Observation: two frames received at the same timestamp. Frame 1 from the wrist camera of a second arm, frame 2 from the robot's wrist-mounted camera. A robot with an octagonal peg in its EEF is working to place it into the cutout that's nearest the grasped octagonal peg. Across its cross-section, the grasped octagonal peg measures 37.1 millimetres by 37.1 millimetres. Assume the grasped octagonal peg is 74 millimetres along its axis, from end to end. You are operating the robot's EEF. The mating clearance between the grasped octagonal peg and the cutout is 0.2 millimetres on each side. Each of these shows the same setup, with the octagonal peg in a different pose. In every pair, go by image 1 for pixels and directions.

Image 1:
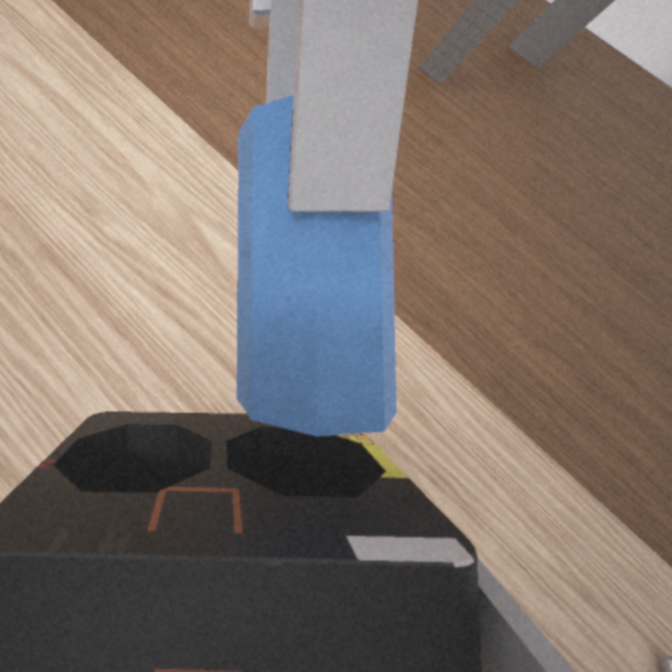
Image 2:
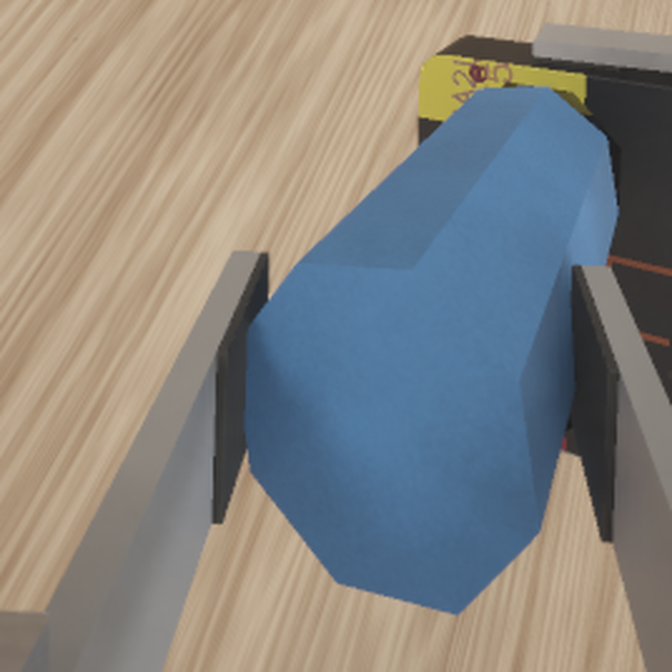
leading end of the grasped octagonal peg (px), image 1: [312, 405]
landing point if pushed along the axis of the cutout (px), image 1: [313, 455]

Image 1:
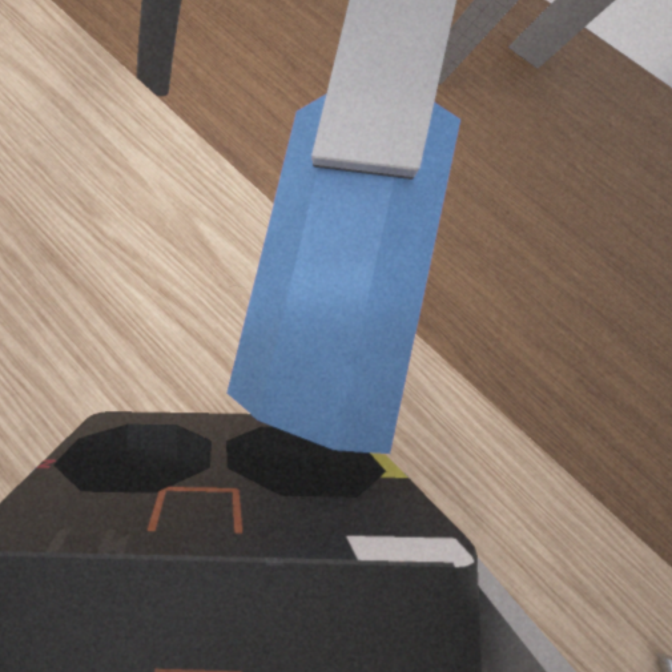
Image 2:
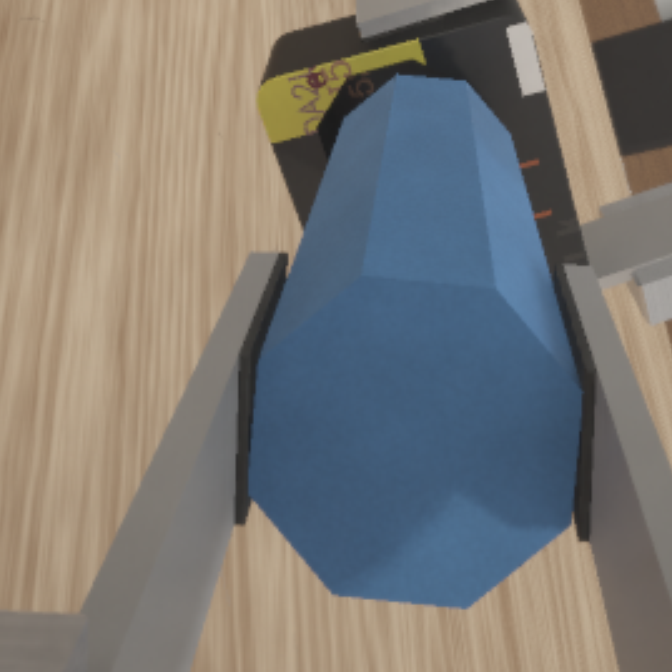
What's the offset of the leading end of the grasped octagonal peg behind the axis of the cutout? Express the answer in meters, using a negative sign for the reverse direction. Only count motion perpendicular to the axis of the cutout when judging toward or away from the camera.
-0.0048
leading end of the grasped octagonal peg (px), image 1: [305, 413]
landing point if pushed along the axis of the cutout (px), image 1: [305, 464]
